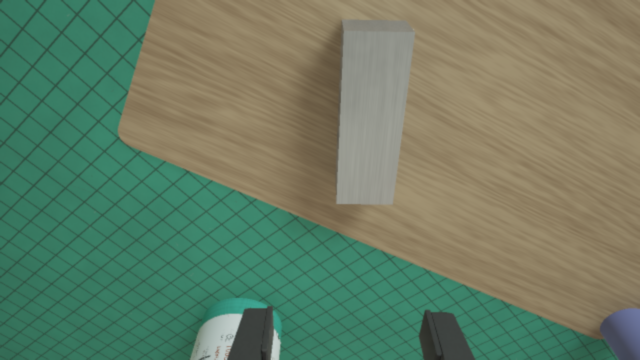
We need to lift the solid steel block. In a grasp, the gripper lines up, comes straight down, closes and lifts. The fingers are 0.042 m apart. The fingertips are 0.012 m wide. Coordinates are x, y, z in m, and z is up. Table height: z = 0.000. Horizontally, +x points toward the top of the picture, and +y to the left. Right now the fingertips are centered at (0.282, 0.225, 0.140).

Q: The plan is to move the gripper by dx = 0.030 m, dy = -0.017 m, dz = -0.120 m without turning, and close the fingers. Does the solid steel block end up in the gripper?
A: Yes.

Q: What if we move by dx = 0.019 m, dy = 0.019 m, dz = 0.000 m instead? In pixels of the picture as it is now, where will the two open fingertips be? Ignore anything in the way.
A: (196, 270) and (357, 274)
